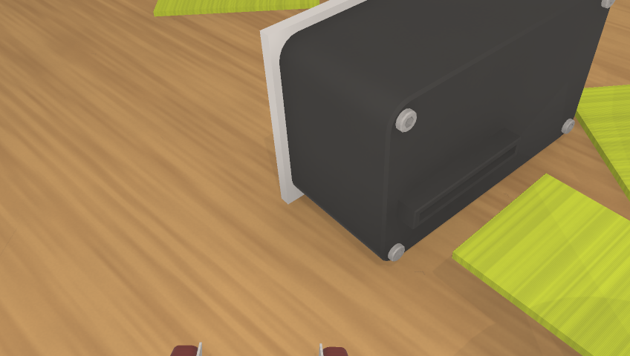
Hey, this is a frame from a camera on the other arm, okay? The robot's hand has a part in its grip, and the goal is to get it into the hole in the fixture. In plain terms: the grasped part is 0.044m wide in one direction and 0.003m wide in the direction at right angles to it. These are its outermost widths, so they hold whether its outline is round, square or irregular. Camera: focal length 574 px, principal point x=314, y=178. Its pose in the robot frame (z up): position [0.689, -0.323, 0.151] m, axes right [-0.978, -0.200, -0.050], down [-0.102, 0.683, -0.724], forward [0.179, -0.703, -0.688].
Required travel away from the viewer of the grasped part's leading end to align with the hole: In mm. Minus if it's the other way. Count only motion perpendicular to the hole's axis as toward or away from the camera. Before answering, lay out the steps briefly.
Leading end at x=500, y=213, hole at x=470, y=181
Gap along the axis ≈ 11.9 mm
Pushed straight in, it lands at x=469, y=192
Its miss has a component of 5.8 px away from the viewer
Scale that way ≈ 1.29 px/mm
Offset = 5.8 / 1.29 = 4.5 mm
Final answer: -4.5
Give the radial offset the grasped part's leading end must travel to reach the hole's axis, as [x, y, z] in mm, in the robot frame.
[0.5, 0.6, 5.3]
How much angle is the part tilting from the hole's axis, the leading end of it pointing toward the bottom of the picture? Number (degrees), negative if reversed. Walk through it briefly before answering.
Leading end at x=500, y=213
30 mm back along its center line: x=593, y=273
If it were straight, that would be at x=592, y=274
The difference has a component of 0.9 px toward the top of the picture
At about 3.75 px/mm, that's 0.9 / 3.75 = 0.2 mm
Its rear end leans asin(0.2 / 30) = 0° that way
Final answer: 0
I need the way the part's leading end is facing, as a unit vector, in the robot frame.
[0.78, -0.62, 0.00]
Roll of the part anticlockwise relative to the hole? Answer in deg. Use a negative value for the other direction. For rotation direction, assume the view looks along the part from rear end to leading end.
3
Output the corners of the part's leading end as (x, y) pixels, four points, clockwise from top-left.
x=452, y=251, x=545, y=172, x=543, y=179, x=451, y=257
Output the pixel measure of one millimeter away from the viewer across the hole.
1.3
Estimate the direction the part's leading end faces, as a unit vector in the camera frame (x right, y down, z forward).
[-0.64, -0.50, 0.58]
